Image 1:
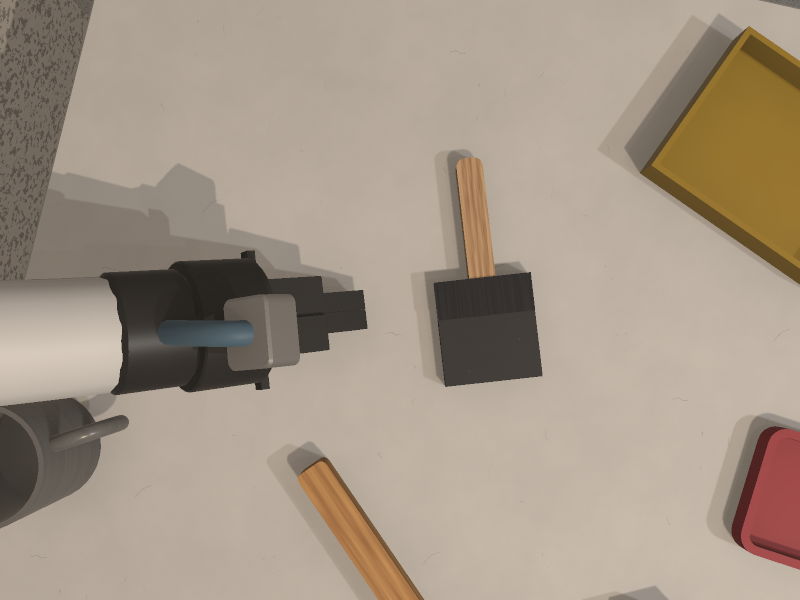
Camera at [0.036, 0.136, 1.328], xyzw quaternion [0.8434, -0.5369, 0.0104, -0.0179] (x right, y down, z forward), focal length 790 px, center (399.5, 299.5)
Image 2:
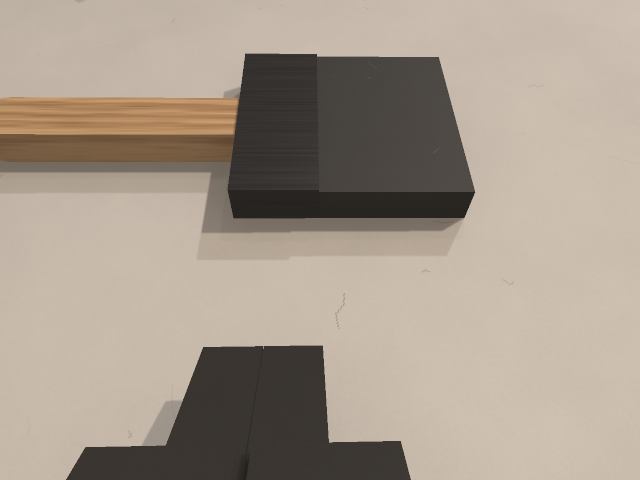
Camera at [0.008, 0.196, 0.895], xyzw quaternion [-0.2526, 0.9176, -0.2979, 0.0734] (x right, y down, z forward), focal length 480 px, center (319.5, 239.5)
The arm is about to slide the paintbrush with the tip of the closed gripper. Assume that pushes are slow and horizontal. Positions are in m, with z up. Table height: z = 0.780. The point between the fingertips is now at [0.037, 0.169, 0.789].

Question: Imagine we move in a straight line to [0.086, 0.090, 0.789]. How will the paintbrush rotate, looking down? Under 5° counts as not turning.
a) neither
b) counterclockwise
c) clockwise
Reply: a
